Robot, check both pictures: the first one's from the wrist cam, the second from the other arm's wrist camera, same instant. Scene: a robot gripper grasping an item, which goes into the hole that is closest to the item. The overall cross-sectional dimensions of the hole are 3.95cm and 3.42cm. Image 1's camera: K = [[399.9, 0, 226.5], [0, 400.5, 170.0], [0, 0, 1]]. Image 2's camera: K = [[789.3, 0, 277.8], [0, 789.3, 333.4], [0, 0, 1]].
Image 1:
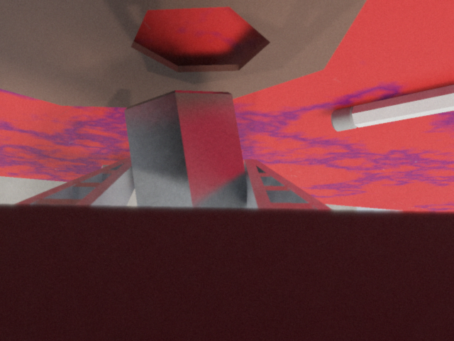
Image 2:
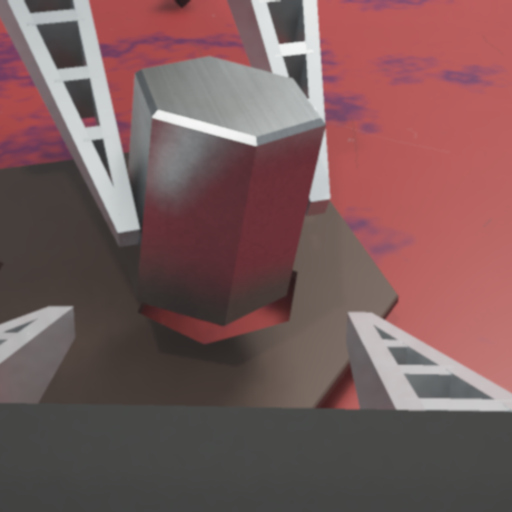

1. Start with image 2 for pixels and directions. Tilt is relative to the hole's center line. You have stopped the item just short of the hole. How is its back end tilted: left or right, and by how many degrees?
Right, 11°

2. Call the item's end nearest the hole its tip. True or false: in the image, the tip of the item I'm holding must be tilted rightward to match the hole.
True

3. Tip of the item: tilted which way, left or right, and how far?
11° to the left

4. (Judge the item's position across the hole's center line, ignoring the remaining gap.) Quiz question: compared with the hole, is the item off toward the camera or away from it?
Toward it

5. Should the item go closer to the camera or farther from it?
Farther

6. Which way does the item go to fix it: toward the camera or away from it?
Away from the camera, 13.9 mm.

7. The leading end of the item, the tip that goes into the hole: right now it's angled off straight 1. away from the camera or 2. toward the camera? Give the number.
1

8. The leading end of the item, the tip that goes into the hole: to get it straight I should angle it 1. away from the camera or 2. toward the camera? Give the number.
2

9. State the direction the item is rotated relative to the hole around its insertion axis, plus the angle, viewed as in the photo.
counterclockwise, 24°

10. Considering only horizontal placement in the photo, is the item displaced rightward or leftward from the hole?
It's displaced leftward.

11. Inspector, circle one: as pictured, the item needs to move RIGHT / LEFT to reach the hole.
Right
